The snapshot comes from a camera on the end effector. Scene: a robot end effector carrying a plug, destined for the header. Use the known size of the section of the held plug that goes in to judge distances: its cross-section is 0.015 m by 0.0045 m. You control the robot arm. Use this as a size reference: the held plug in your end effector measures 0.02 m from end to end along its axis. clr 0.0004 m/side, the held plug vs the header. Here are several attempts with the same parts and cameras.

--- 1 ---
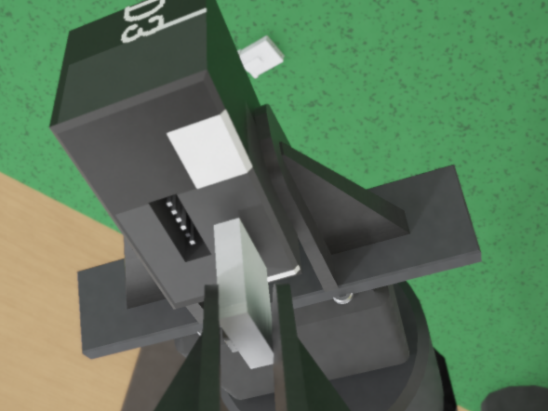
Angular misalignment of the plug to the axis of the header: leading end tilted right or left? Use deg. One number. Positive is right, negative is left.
-2
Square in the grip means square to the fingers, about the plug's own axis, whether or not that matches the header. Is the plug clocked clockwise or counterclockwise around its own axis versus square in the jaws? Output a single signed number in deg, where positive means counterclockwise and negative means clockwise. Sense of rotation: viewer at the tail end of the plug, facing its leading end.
20

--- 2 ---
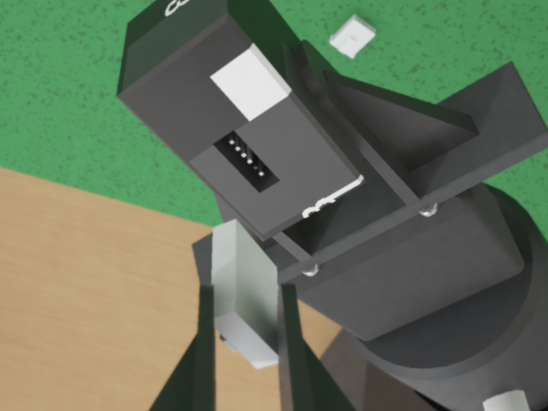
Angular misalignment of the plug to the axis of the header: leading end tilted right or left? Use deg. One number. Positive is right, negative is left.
2
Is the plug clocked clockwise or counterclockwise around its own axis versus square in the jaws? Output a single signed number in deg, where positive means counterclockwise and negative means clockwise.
30

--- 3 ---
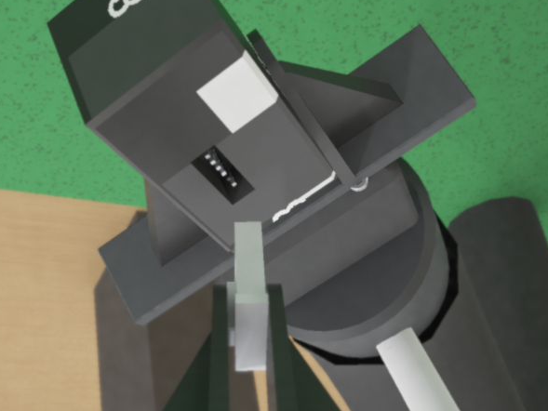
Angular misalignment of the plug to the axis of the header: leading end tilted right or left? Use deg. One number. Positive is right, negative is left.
16
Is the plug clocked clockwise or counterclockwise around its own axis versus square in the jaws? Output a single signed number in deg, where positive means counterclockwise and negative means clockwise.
0

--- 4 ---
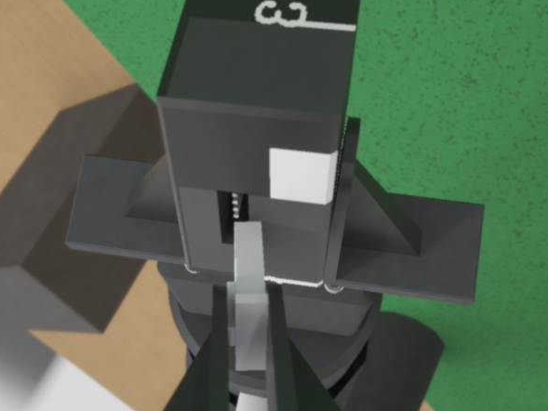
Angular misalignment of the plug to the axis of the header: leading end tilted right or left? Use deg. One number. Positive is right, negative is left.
-10
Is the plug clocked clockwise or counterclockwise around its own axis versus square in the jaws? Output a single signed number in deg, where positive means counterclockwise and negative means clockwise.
0

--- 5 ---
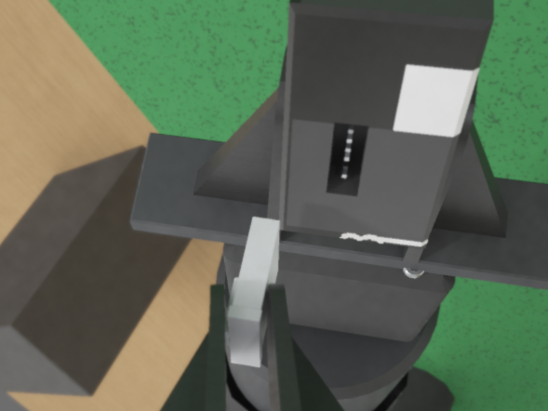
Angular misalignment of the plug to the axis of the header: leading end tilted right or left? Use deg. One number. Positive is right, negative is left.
1
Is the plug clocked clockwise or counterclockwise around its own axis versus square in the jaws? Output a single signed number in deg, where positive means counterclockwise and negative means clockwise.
2

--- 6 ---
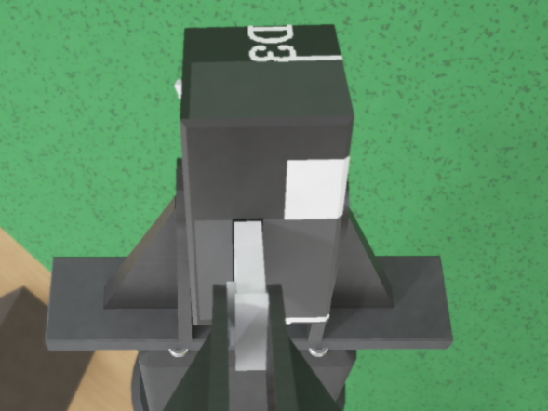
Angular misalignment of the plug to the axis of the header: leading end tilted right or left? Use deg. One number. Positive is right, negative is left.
0
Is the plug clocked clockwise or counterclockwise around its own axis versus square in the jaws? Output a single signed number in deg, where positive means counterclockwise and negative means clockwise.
0

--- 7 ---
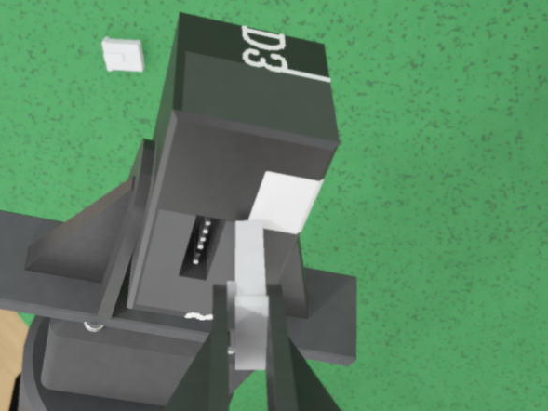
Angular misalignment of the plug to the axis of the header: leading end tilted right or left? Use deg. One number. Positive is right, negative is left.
0
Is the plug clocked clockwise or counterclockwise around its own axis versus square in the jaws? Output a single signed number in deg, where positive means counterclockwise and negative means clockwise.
0

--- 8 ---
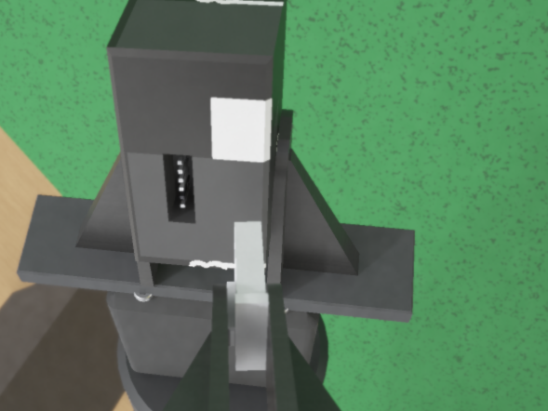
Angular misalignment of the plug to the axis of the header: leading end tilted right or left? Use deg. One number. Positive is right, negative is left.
-8
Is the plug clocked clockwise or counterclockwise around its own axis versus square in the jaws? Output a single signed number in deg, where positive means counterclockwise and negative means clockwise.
0
